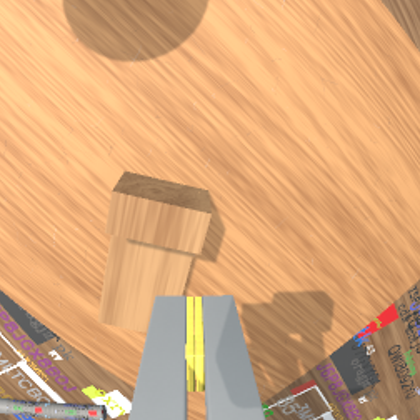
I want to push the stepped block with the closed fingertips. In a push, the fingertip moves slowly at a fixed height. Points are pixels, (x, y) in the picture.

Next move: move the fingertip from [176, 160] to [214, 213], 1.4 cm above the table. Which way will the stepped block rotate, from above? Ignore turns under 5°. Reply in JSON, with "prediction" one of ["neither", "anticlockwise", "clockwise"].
{"prediction": "clockwise"}

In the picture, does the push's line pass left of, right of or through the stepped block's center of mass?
Right of it

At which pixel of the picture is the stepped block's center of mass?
[152, 243]

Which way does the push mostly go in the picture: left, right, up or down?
down
